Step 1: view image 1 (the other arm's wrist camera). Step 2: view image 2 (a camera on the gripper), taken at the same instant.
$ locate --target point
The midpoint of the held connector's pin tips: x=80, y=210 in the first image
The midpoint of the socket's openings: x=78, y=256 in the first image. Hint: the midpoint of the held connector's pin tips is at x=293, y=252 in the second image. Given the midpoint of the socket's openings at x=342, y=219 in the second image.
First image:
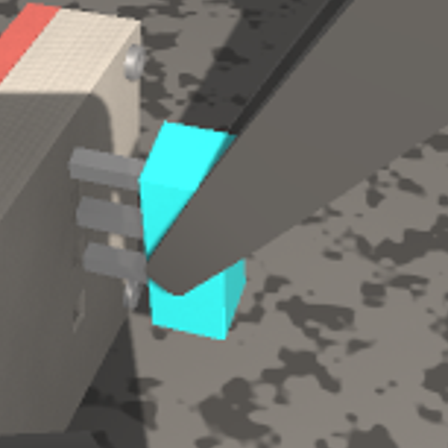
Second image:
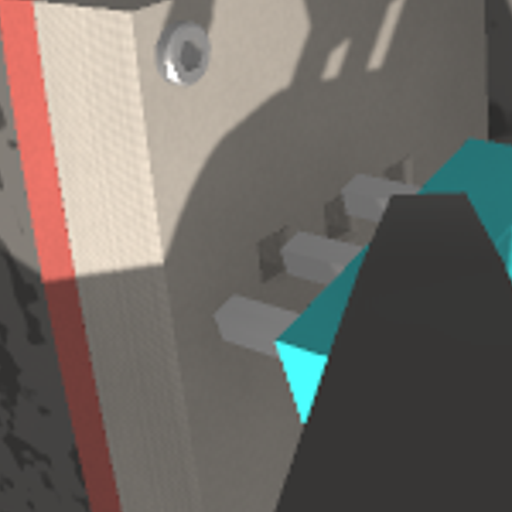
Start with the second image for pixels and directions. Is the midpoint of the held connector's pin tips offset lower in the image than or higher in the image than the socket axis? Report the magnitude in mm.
Lower, 5.1 mm
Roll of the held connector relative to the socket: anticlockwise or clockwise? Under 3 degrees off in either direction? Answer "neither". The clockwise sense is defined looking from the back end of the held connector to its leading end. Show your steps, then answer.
Across its leading end, its midline runs from x=218, y=327 to x=361, y=185
Matched to the socket, that would run from x=212, y=301 to x=364, y=209
So it's rolled about 14° anticlockwise
Answer: Anticlockwise
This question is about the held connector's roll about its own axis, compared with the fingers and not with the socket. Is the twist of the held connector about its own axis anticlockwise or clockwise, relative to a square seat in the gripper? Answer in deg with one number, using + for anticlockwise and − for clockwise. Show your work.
Across its leading end, its midline runs from x=218, y=327 to x=361, y=185
Square in the fingers, that would run from x=212, y=301 to x=364, y=209
So it's rolled about 14° anticlockwise
Answer: +14
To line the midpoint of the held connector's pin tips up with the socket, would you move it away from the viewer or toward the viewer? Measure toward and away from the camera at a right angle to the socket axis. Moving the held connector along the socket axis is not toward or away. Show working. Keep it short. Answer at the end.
The second image: leading end at x=293, y=252, socket at x=342, y=219
The first image: leading end at x=80, y=210, socket at x=78, y=256
Let g be the gap along the axis, d the offset away from the second image's camera, and s the offset downward in the second image
s ≈ 5.1 mm
In the second image it looks -4.5 mm out along the axis: 0.82 g + 0.57 d - 0.01 s = -4.5
In the first image it looks -7.6 mm across the axis (down is positive): 0.99 d + 0.16 s = -7.6
Solving: g = 0.5 mm, d = -8.5 mm
Answer: Away
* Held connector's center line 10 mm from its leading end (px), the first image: x=137, y=222
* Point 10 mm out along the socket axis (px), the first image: x=133, y=268
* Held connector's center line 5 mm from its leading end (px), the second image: x=328, y=261
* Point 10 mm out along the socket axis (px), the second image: x=411, y=236
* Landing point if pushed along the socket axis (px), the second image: x=289, y=251
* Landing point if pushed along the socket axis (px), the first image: x=77, y=210
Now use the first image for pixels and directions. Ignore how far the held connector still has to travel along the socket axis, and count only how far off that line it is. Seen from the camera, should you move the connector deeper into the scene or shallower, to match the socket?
Deeper
